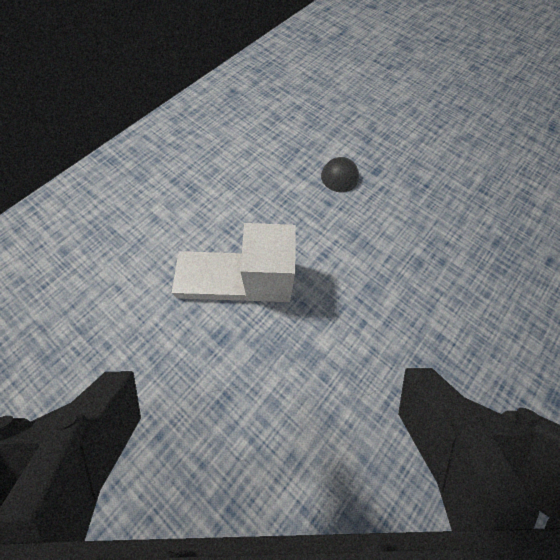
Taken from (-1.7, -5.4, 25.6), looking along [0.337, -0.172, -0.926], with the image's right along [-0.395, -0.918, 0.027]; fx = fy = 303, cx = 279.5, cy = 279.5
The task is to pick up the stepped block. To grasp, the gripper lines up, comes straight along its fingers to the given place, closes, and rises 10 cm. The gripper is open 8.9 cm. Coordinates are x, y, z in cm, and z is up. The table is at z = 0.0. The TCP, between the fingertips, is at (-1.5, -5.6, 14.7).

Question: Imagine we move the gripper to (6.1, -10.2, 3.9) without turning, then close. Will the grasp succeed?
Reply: Yes

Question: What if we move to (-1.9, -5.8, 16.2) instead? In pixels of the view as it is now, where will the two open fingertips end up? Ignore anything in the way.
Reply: (129, 406) and (437, 401)

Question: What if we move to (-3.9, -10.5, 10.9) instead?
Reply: (293, 404) and (487, 401)

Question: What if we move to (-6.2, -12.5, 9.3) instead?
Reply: (349, 433) and (528, 430)

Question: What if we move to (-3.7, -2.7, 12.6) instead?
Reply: (97, 492) and (345, 486)

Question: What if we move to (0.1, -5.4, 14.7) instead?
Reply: (124, 354) and (376, 351)

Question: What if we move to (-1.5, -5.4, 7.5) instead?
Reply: (187, 400) and (347, 398)

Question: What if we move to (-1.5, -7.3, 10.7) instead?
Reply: (209, 382) and (398, 380)
